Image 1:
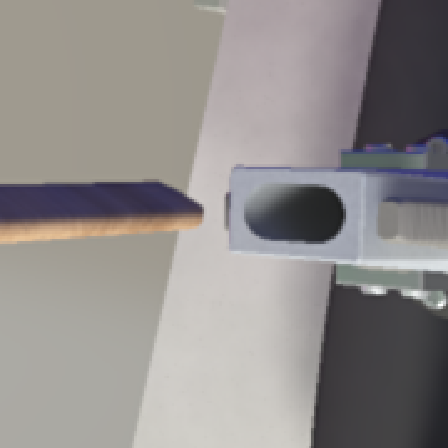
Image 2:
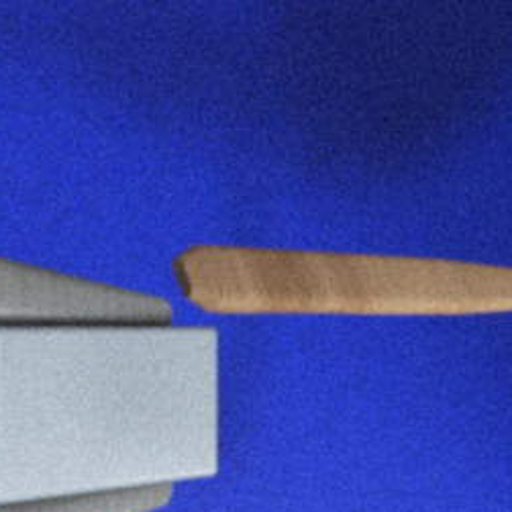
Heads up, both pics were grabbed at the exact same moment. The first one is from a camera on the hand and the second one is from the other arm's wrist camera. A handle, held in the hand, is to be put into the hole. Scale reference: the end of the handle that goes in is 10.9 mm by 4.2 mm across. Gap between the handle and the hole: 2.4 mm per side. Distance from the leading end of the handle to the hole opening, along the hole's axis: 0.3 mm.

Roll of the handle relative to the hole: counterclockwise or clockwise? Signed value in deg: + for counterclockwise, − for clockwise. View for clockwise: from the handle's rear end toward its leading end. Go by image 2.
-29
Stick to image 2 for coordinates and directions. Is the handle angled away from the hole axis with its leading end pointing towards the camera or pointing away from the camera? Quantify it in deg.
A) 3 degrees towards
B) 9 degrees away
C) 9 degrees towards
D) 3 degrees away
D
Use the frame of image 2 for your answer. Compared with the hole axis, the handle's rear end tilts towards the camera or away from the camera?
Towards
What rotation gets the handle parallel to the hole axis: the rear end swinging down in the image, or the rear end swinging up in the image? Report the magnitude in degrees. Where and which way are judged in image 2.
0 degrees
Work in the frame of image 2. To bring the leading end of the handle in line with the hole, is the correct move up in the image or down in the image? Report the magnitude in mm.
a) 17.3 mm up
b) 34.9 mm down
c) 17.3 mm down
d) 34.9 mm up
c
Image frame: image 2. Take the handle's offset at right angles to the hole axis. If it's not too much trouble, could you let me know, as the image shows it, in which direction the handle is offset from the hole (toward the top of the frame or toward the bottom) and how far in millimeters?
Toward the top of the frame, 17.3 mm
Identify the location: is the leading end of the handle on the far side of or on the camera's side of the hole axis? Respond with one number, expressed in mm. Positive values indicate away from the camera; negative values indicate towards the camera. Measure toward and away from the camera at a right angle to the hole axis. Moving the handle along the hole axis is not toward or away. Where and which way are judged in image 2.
0.2
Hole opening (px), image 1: (293, 212)
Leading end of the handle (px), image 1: (186, 204)
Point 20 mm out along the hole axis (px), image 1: (227, 209)
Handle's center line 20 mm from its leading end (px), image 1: (118, 207)
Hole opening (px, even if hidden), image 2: (182, 398)
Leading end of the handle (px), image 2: (181, 277)
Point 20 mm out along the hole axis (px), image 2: (275, 392)
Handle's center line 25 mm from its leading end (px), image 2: (301, 281)
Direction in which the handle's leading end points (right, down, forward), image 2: [-0.79, 0.00, -0.61]
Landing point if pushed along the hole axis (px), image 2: (180, 277)
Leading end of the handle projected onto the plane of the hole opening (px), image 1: (187, 204)
